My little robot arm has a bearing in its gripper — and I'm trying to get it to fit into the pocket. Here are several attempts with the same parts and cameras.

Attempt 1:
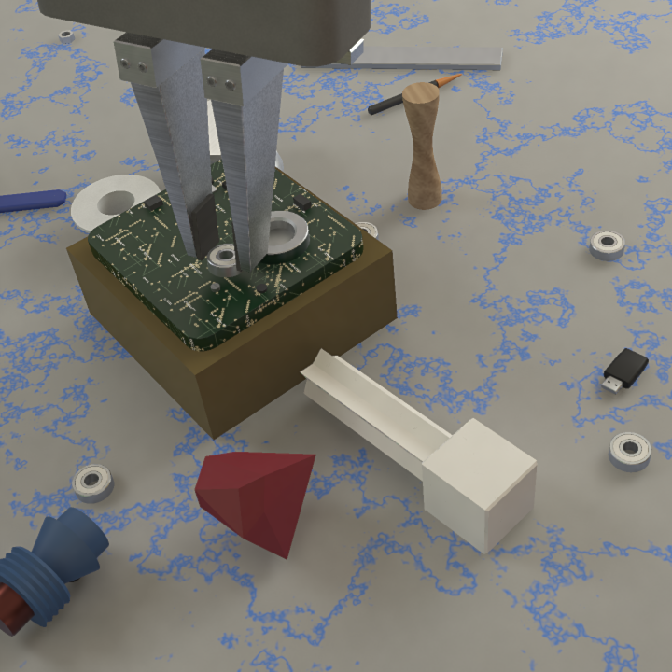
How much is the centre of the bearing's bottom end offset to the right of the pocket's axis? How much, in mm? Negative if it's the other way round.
-25
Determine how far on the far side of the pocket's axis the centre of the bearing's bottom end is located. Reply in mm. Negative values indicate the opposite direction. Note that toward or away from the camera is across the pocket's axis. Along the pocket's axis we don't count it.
-19
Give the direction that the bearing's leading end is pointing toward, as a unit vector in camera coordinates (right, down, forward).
[0.02, 0.76, 0.65]
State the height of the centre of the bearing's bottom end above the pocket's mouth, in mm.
1

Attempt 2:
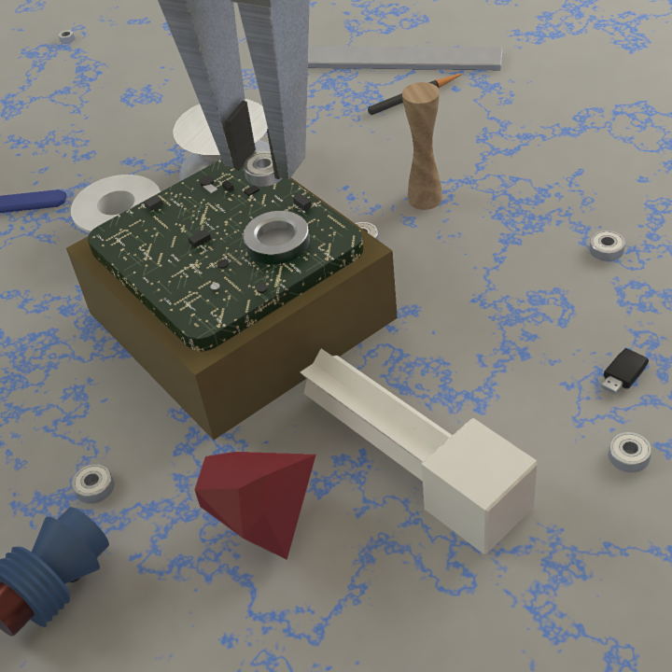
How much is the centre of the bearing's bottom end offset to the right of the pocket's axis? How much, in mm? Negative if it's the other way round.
0
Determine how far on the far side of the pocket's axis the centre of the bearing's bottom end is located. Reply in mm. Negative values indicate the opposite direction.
0
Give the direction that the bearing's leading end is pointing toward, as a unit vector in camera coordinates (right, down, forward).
[0.09, 0.69, 0.72]
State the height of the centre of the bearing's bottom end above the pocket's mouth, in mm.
34

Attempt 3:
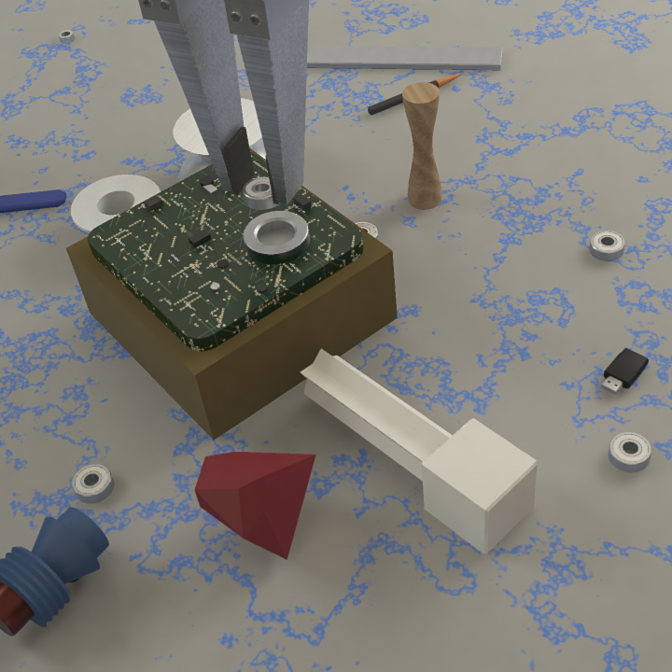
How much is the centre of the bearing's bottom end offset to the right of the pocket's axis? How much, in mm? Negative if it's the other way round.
-3
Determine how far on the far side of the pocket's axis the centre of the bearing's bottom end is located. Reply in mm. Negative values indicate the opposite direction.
-4
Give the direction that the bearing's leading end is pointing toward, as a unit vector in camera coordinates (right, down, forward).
[0.05, 0.75, 0.66]
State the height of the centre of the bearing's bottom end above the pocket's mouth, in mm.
24

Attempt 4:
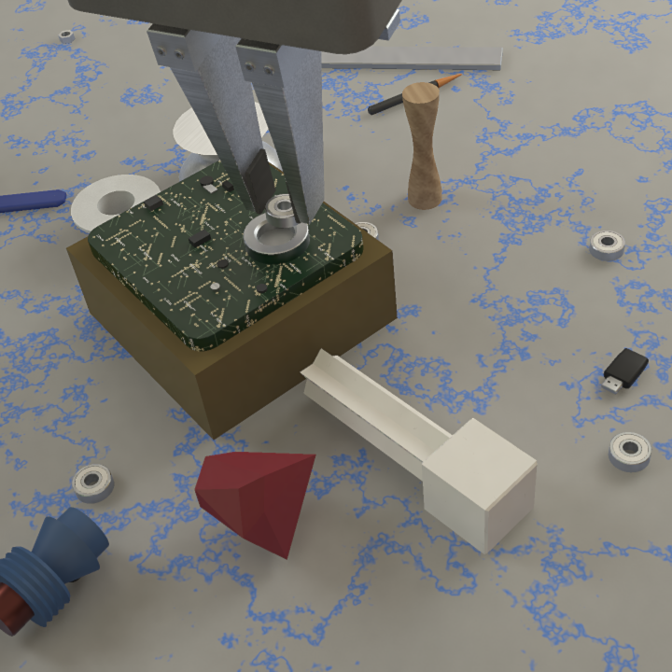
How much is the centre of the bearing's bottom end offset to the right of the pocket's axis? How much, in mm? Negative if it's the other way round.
+6
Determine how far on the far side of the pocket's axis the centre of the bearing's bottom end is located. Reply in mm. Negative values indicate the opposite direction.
-4
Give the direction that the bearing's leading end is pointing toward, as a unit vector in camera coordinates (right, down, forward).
[0.04, 0.71, 0.70]
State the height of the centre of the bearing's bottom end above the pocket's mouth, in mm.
11

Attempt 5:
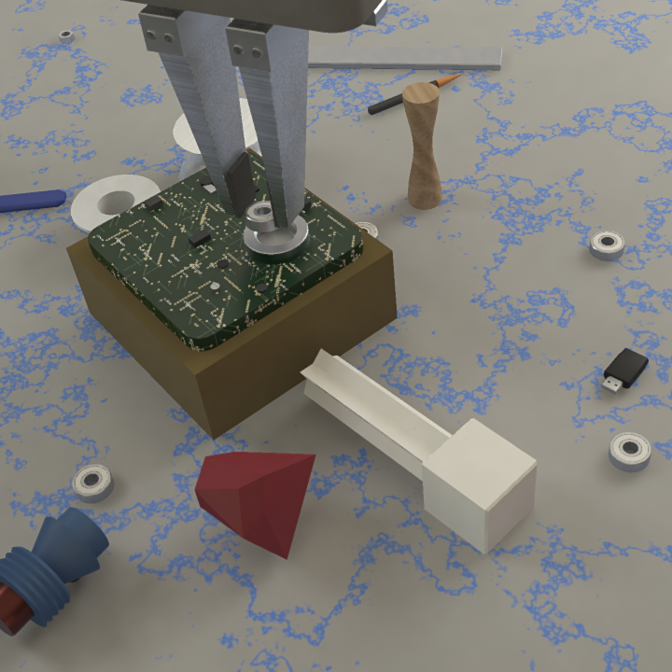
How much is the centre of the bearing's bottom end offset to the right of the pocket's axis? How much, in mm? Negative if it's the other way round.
-4
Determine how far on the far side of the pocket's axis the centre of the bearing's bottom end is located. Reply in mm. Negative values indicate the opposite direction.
-3
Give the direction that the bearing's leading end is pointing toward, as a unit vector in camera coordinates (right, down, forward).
[0.04, 0.78, 0.62]
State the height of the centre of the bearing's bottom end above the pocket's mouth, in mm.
10

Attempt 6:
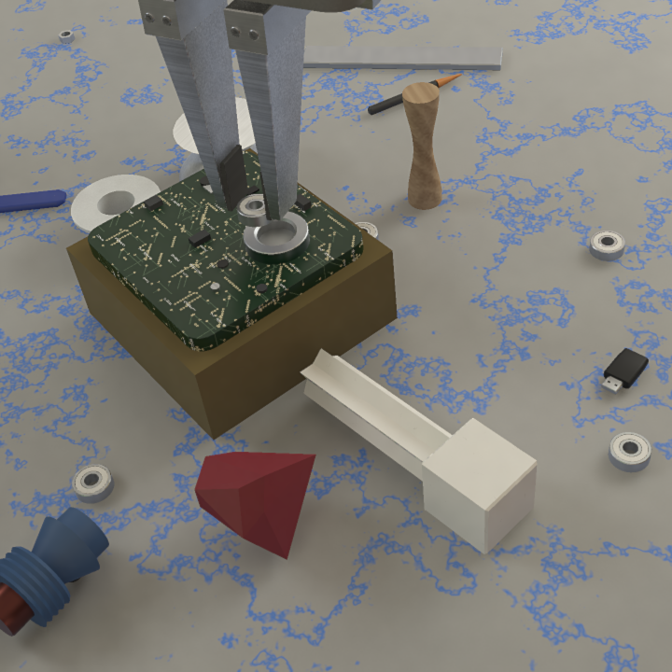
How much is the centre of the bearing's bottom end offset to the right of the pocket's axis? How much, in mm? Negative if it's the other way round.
-7
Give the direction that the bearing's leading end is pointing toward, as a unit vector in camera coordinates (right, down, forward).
[0.07, 0.73, 0.68]
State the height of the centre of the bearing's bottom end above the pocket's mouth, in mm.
11

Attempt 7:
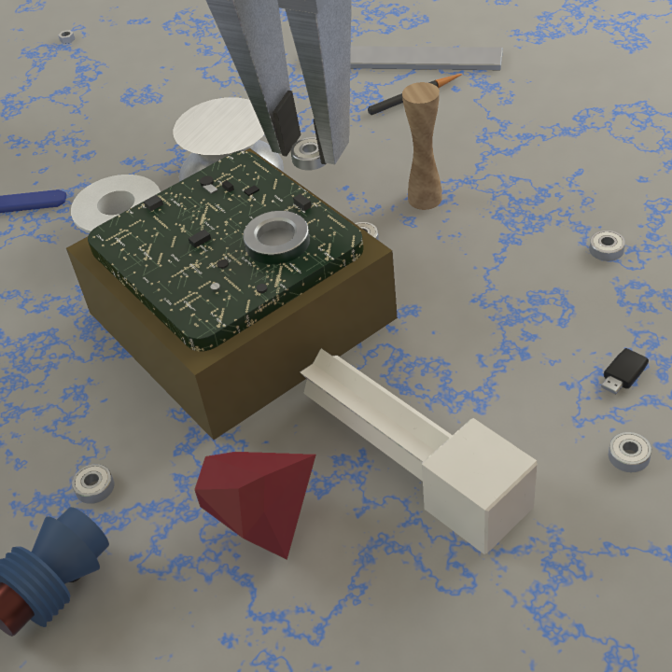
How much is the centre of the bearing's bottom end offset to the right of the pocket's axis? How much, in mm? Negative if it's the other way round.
+22
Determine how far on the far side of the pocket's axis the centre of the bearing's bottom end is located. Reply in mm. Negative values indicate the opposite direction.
+22
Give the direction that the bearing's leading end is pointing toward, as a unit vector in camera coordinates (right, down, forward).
[0.09, 0.69, 0.72]
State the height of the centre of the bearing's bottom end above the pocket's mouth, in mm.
22
